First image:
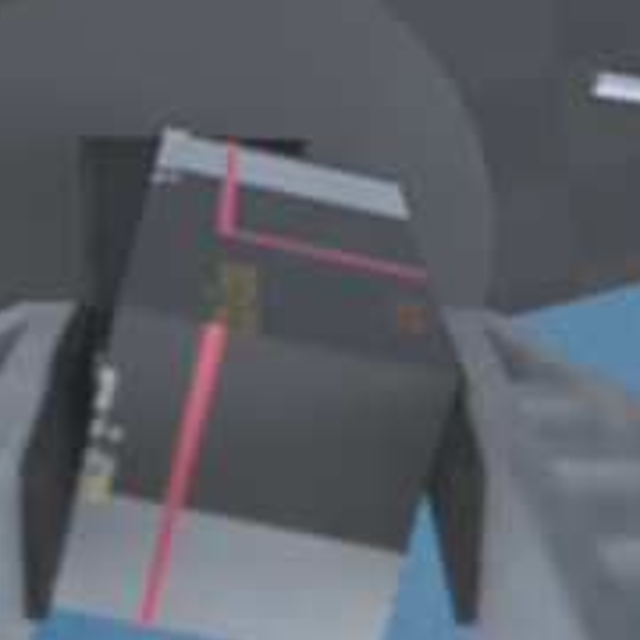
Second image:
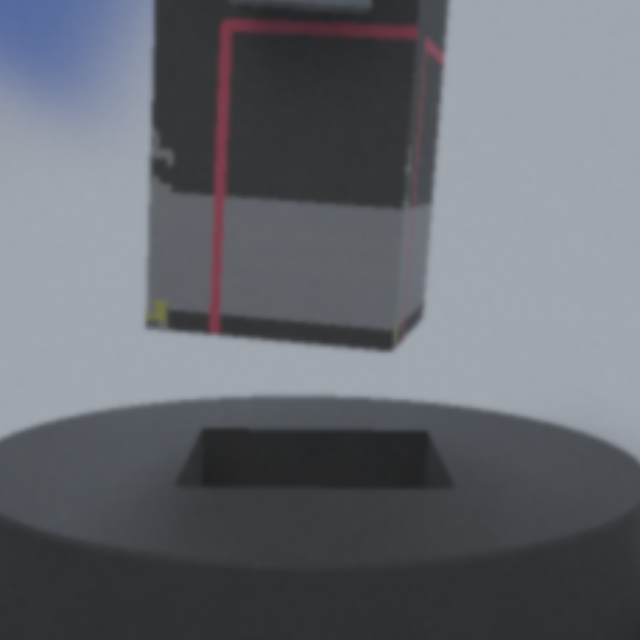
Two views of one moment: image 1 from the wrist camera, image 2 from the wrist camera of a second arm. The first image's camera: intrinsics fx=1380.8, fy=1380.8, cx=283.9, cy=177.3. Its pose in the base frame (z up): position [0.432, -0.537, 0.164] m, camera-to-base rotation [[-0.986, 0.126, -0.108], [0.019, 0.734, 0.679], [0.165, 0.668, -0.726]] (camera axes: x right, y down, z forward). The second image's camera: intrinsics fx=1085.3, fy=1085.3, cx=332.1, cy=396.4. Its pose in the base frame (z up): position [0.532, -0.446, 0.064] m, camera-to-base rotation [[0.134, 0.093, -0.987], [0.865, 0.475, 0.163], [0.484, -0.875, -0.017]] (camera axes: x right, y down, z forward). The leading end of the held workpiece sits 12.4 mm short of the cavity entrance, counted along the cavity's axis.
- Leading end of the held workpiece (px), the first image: [255, 261]
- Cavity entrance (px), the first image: [194, 246]
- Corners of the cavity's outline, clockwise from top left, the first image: [79, 136], [308, 138], [303, 352], [83, 352]
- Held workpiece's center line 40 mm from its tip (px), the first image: [251, 443]
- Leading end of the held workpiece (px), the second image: [295, 324]
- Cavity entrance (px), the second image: [315, 455]
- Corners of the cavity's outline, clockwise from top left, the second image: [202, 427], [427, 430], [456, 489], [173, 486]
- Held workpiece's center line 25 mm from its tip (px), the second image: [310, 73]
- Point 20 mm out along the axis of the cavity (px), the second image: [317, 253]
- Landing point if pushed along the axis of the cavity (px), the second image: [294, 440]
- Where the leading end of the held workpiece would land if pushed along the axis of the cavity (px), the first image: [252, 228]
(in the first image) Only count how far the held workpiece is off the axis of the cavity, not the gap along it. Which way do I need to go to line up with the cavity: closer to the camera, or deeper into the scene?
Deeper into the scene.
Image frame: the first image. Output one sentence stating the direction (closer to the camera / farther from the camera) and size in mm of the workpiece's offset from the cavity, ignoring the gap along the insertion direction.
The workpiece is 2.0 mm closer to the camera.
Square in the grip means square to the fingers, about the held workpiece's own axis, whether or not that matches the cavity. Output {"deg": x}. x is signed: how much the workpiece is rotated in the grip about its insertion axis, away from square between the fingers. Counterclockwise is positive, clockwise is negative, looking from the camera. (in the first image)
{"deg": -12}
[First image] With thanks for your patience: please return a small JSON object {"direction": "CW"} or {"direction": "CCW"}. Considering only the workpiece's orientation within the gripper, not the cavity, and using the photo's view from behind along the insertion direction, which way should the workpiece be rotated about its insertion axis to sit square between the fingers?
{"direction": "CCW"}
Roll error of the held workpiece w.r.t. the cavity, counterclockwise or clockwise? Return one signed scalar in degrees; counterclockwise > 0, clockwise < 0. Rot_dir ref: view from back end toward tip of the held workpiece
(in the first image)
-12
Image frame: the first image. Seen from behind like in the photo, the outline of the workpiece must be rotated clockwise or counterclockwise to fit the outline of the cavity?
counterclockwise
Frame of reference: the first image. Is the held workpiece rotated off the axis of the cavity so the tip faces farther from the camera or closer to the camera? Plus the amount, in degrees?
Closer, 3 deg
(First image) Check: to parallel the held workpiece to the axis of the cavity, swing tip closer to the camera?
No
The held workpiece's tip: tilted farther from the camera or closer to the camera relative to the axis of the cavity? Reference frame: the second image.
Farther
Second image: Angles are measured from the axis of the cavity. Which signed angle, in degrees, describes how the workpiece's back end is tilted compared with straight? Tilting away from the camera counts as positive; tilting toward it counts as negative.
-2°
